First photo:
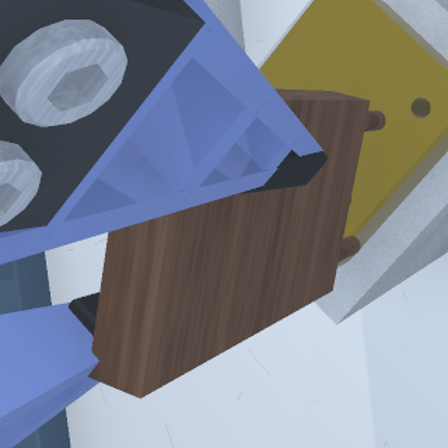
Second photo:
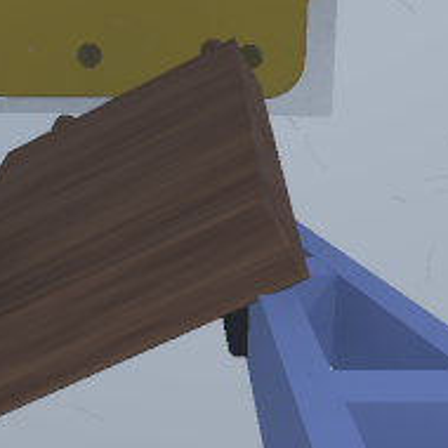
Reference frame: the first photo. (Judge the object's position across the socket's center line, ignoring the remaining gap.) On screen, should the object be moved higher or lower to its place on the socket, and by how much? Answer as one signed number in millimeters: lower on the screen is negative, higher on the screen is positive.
+6.1 mm

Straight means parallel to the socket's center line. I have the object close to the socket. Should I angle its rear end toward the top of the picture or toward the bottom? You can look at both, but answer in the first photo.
Top

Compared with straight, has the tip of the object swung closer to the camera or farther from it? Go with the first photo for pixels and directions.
closer

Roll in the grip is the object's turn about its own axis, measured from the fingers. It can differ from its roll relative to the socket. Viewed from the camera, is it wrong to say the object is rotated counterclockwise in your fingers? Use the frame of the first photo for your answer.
No

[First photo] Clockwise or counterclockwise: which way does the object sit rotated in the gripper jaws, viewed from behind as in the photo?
Counterclockwise

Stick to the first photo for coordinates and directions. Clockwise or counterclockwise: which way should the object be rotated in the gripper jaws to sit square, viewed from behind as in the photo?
Clockwise

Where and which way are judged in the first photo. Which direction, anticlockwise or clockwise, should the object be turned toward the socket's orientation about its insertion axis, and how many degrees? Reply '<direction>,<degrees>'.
clockwise,29

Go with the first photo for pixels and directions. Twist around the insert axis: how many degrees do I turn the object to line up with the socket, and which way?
29°, clockwise

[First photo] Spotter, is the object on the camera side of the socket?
No

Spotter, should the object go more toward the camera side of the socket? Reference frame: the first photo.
Yes

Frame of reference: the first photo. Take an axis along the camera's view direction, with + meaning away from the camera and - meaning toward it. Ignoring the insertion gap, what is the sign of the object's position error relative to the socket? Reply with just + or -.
+
